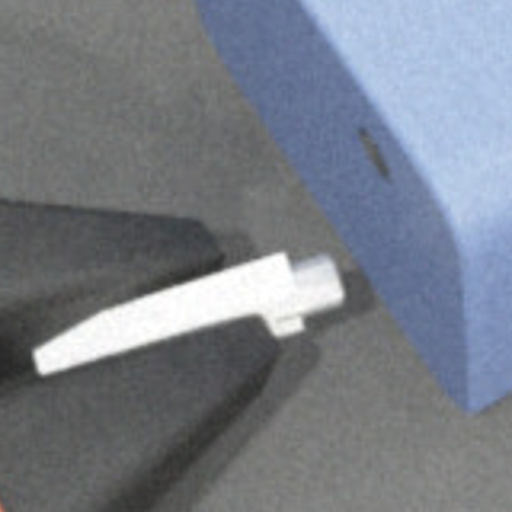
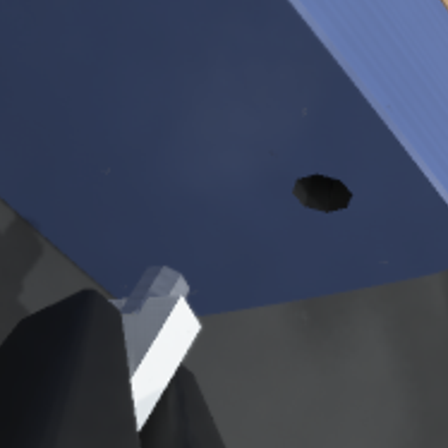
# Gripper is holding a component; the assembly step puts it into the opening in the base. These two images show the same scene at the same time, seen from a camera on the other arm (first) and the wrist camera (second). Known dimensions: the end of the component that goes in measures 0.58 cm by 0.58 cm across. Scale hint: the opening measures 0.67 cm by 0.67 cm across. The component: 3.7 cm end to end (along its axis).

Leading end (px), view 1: [336, 278]
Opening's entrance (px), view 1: [374, 153]
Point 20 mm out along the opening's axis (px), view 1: [221, 237]
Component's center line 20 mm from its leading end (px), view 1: [179, 327]
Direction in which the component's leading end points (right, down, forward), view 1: [0.95, -0.31, 0.11]
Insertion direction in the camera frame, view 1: [0.85, -0.50, 0.18]
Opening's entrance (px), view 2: [322, 193]
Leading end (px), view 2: [166, 282]
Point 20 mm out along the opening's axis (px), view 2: [286, 343]
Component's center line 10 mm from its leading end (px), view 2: [132, 338]
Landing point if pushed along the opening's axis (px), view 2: [183, 233]
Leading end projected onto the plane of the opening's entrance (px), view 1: [389, 248]
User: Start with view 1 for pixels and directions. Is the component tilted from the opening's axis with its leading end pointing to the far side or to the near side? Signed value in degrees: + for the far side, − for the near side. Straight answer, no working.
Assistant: -6
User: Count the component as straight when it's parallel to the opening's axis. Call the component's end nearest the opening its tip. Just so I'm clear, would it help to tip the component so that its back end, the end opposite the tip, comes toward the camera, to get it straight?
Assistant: Yes
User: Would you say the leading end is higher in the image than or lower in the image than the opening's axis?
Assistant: Lower
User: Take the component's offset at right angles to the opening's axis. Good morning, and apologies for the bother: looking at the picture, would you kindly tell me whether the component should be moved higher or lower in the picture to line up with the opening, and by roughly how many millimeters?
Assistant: Higher, by 10.6 mm
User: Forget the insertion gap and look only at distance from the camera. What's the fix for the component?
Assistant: Move it toward the camera.
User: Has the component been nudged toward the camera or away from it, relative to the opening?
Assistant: Away from it
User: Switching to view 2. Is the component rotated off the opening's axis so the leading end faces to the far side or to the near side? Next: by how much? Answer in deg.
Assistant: Far side, 10°
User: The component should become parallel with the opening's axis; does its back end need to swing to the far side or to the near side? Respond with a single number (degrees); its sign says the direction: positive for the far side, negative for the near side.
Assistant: 10
